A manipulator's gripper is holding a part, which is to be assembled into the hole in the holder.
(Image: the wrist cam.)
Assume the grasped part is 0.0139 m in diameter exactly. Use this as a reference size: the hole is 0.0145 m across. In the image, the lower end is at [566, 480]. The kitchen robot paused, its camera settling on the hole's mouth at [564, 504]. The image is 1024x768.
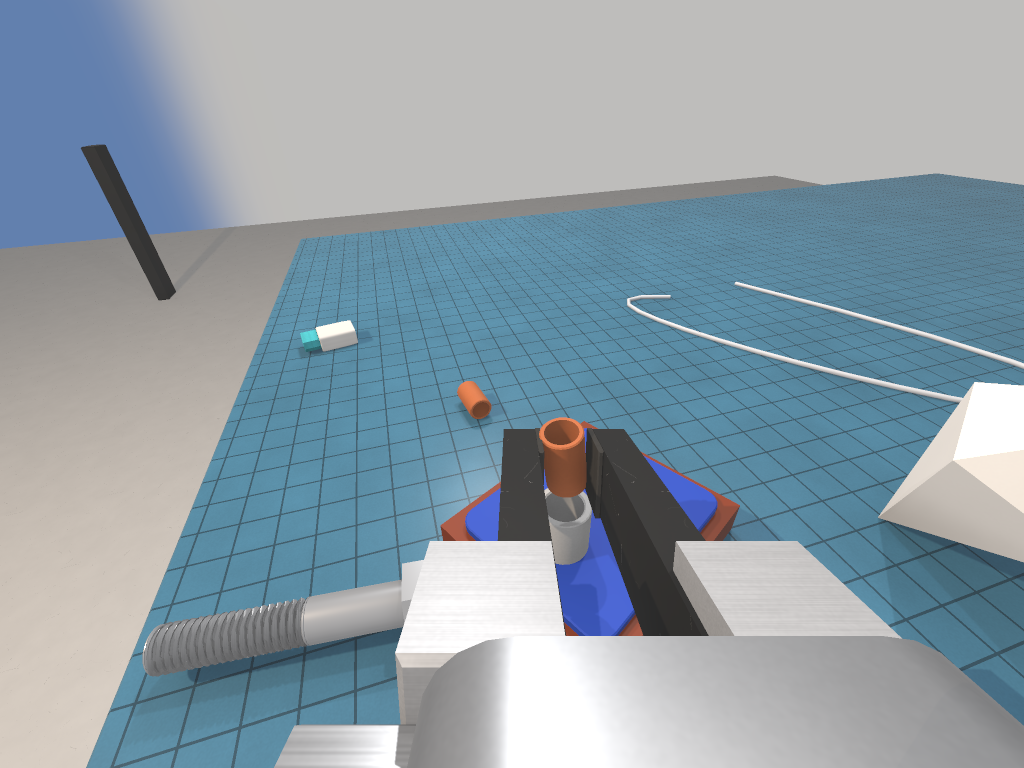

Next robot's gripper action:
Swing the part's upper end 6 deg right and 5 deg to the far side, pivoting on its lower end. Shift the part 1 mm to the far side. Then push it straight in.
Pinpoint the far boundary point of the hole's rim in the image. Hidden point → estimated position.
[565, 489]
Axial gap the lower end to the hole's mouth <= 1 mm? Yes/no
no
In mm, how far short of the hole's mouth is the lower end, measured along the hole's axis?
14 mm
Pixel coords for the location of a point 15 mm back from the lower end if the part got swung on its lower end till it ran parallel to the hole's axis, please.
[568, 447]
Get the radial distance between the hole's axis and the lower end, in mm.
1
